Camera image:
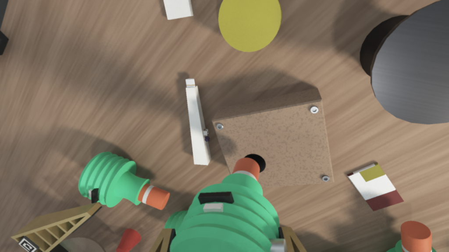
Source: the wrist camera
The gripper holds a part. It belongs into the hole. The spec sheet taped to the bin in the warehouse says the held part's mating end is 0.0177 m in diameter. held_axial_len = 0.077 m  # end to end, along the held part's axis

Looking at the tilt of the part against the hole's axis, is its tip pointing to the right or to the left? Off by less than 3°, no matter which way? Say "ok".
ok
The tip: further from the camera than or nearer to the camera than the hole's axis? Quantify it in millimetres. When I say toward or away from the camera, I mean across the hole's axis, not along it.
5 mm nearer
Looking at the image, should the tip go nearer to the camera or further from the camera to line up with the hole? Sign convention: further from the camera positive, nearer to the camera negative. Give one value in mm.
+5
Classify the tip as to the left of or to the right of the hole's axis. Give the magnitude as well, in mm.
4 mm left
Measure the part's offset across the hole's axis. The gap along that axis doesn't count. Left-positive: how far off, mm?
4 mm
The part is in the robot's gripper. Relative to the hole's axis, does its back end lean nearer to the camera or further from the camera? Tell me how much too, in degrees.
0°
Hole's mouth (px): (253, 163)
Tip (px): (247, 167)
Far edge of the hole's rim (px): (251, 173)
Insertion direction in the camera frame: [0.24, -0.43, 0.87]
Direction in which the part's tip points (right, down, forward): [0.24, -0.43, 0.87]
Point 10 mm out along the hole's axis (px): (252, 171)
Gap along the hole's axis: 14 mm
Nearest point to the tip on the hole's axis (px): (251, 174)
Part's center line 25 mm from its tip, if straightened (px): (241, 191)
